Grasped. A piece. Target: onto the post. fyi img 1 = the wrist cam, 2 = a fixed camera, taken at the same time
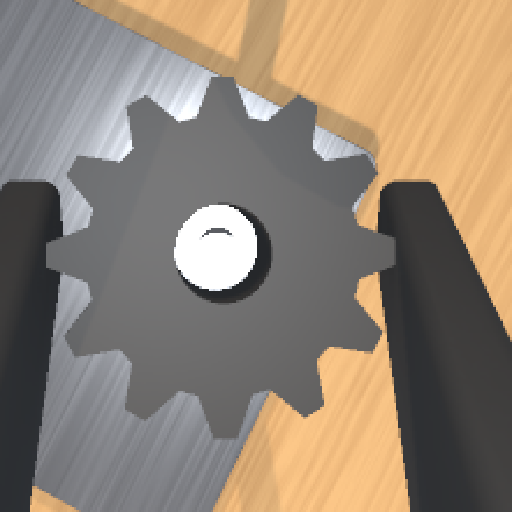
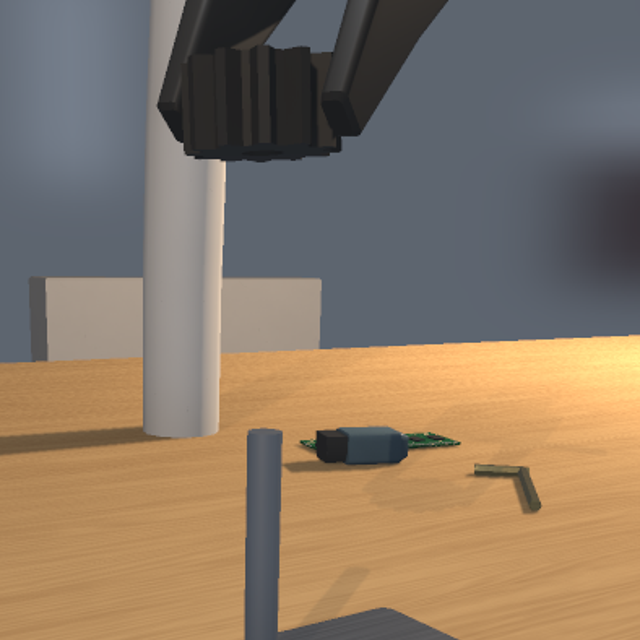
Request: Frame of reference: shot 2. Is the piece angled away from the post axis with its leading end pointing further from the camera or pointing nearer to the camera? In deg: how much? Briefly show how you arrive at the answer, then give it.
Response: If it were straight, the piece would be seen about 95° from end-on
It's seen about 97° from end-on
Its tail end leans 97 - 95 = 2° further from the camera, so its leading end points nearer to the camera
So: 2° nearer
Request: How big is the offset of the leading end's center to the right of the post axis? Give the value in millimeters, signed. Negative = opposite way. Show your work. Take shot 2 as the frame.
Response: Leading end at (262, 153), post at (264, 431)
Gap along the axis ≈ 64.2 mm
Pushed straight on, it lands at (257, 434)
Its miss has a component of 7.2 px to the left
Scale that way ≈ 4.14 px/mm
Offset = 7.2 / 4.14 = 1.7 mm
So: -1.7
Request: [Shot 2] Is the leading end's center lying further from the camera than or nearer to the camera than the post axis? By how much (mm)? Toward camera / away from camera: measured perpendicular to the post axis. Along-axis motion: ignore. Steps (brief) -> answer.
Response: Leading end at (262, 153), post at (264, 431)
Gap along the axis ≈ 64.2 mm
Pushed straight on, it lands at (257, 434)
Its miss has a component of 2.8 px nearer to the camera
Scale that way ≈ 0.76 px/mm
Offset = 2.8 / 0.76 = 3.7 mm
So: 3.7 mm nearer
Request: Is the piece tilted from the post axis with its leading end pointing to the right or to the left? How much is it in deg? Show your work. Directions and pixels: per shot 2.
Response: Leading end at (262, 153)
10 mm back along its center line: (261, 106)
If it were straight, that would be at (263, 105)
The difference has a component of 1.9 px to the left
At about 4.5 px/mm, that's 1.9 / 4.5 = 0.4 mm
Its tail end leans asin(0.4 / 10) = 2° that way, so its leading end points to the right
So: 2° right
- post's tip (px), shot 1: (217, 258)
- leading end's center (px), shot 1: (215, 246)
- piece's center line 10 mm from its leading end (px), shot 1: (219, 249)
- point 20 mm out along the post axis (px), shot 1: (217, 264)
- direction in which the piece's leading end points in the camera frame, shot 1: [-0.05, 0.17, 0.98]
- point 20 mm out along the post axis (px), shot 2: (266, 349)
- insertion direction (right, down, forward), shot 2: [-0.02, 0.97, 0.23]
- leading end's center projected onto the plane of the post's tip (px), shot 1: (216, 234)
